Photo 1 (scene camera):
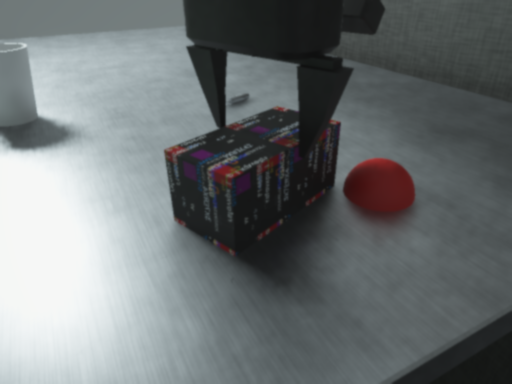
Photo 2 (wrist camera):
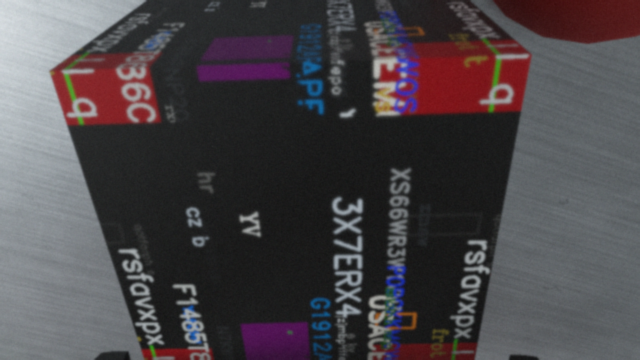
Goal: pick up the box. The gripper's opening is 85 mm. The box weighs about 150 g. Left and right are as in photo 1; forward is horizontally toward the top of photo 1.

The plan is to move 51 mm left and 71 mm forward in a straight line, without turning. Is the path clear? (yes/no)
no
